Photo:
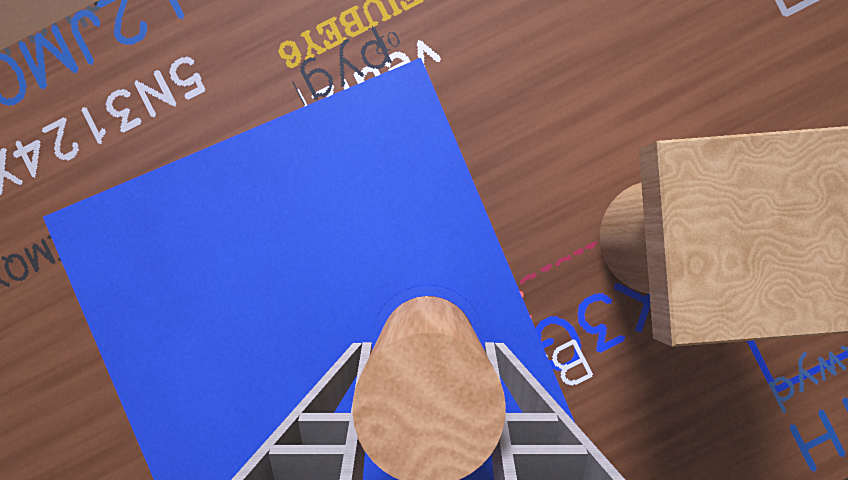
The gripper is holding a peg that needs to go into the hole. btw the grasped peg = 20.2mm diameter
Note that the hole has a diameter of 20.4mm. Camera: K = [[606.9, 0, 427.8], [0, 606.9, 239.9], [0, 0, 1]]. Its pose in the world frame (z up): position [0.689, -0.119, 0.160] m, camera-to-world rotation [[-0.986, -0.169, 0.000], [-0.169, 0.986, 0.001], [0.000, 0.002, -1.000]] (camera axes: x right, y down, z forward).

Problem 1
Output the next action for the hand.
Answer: It's lined up and straight, so slide it straight in.
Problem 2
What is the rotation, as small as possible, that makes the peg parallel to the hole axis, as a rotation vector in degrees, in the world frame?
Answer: [0, 0, 0]
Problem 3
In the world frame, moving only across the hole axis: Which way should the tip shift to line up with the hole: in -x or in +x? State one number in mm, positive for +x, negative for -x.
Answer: 0.0
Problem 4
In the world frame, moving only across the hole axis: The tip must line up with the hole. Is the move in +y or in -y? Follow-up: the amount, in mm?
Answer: +y, 0.1 mm
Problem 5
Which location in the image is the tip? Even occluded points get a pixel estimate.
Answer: [427, 342]
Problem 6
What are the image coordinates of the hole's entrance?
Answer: [428, 343]
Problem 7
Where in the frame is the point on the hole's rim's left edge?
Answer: [380, 343]
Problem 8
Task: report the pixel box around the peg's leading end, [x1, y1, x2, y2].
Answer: [381, 296, 474, 389]
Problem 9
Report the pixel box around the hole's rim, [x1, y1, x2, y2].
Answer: [380, 296, 475, 390]
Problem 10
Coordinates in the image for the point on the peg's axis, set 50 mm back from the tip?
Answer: [429, 407]
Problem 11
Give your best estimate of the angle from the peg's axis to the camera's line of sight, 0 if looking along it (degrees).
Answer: 9.8 degrees
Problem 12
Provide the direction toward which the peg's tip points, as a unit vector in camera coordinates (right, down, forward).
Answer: [0.00, 0.00, 1.00]
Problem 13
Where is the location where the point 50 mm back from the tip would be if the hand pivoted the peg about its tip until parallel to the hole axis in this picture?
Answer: [427, 407]
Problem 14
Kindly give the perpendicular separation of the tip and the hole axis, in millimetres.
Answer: 0.1 mm
